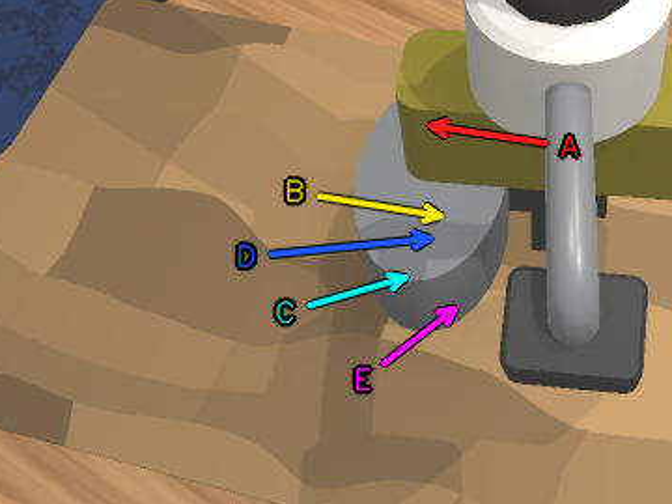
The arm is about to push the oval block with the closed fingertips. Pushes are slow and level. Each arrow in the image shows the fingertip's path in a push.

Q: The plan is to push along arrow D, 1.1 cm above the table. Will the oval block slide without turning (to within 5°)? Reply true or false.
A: false
